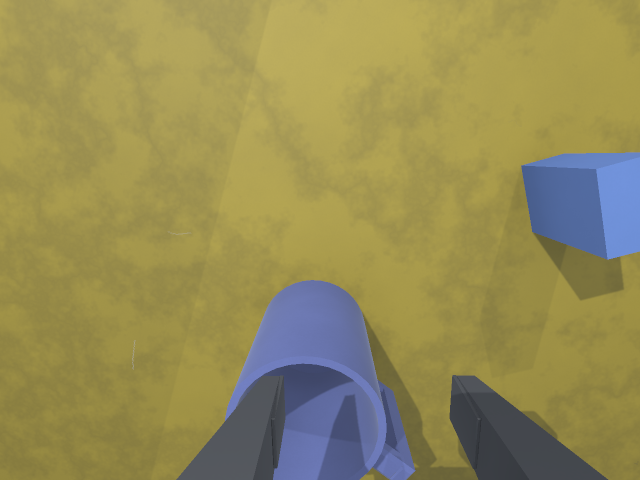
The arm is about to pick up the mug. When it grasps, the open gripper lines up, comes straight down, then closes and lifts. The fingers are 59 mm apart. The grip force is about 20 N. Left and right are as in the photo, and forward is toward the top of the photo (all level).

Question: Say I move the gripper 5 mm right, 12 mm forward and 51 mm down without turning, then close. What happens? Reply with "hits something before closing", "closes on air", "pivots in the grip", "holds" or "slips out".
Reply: hits something before closing

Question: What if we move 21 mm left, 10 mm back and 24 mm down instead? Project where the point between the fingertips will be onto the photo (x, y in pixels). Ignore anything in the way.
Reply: [310, 382]

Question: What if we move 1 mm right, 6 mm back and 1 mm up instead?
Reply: [369, 412]

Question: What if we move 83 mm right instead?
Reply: [603, 399]

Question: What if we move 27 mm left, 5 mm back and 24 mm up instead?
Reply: [285, 461]

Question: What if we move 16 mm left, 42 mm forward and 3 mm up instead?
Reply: [323, 287]

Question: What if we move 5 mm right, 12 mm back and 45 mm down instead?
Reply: [366, 359]

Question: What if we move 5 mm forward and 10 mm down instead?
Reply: [364, 368]

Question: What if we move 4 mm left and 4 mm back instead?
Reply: [355, 406]
